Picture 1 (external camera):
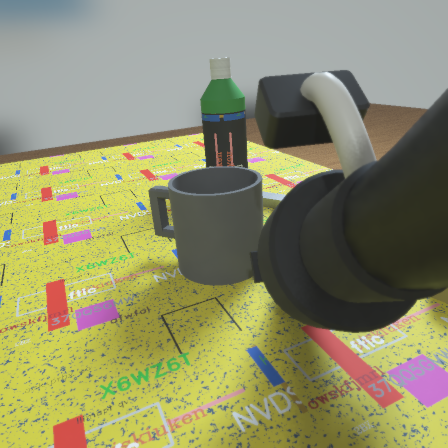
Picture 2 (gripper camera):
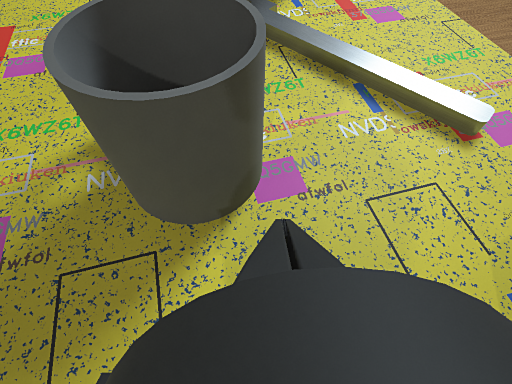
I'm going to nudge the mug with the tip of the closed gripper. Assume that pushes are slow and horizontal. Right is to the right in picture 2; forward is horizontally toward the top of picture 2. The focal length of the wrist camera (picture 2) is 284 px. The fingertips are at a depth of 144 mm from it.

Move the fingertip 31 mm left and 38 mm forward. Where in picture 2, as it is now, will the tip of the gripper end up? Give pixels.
(226, 164)

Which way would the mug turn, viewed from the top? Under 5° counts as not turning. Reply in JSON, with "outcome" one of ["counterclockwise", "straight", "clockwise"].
{"outcome": "counterclockwise"}
